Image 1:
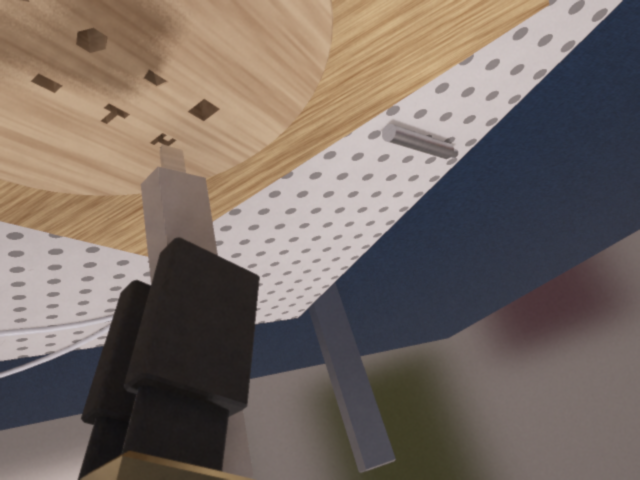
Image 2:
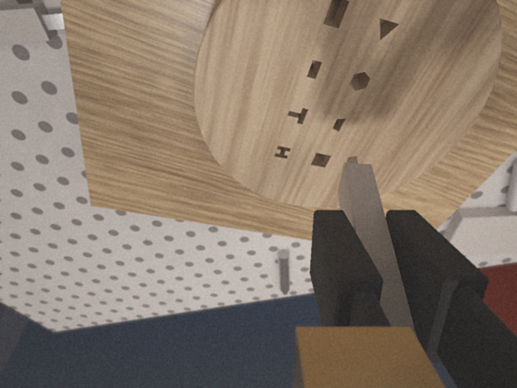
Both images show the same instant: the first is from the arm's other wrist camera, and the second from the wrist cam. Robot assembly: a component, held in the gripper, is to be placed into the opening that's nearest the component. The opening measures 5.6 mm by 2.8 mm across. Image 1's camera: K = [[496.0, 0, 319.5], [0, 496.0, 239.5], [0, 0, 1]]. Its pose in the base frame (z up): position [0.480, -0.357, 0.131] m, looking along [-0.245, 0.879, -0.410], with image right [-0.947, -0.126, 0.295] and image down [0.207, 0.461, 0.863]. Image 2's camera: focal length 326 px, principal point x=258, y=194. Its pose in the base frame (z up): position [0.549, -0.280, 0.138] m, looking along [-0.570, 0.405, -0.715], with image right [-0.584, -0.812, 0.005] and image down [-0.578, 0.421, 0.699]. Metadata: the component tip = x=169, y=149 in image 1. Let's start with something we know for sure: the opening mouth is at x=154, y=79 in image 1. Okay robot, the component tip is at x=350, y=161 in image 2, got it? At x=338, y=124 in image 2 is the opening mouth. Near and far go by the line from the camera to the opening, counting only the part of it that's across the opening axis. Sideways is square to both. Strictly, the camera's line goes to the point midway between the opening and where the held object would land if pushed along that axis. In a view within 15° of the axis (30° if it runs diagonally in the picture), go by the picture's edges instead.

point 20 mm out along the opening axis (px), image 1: x=168, y=145
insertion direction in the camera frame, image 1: [-0.29, -0.86, 0.41]
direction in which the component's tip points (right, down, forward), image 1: [-0.22, -0.90, 0.37]
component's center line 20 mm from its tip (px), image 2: x=359, y=208
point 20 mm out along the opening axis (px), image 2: x=350, y=159
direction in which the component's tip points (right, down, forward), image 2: [0.09, -0.69, 0.72]
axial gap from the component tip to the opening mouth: 21 mm
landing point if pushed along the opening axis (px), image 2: x=338, y=124
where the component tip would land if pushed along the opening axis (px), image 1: x=154, y=79
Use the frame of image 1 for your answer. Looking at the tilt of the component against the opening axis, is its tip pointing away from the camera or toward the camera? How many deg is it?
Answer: 4° toward
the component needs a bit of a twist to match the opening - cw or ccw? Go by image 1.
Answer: cw
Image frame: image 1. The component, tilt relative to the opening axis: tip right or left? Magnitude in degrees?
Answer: 4° right
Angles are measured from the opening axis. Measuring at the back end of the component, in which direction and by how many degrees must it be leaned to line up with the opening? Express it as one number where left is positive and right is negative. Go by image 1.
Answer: -4°
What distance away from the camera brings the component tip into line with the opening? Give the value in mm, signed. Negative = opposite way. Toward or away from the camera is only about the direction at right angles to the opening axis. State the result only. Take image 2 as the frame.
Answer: 0
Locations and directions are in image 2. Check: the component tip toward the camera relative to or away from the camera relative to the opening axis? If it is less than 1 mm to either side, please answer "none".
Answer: none
